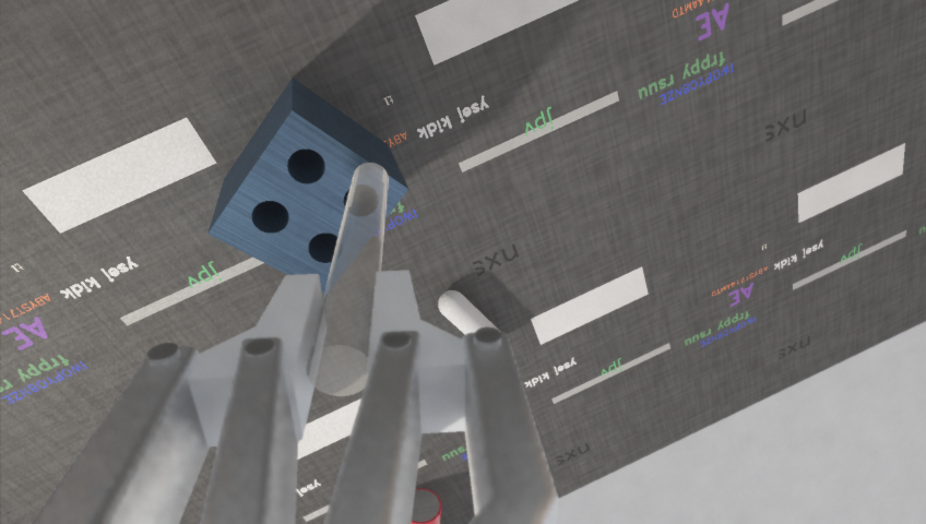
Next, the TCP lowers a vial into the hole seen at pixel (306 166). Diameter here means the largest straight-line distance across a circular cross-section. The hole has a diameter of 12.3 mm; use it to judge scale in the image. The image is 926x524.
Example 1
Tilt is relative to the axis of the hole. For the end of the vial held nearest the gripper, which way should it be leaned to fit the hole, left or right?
right

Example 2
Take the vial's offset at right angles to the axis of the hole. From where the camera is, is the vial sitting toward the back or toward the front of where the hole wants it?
back

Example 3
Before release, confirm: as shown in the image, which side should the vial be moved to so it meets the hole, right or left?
Left

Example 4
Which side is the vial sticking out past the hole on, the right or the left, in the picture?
right
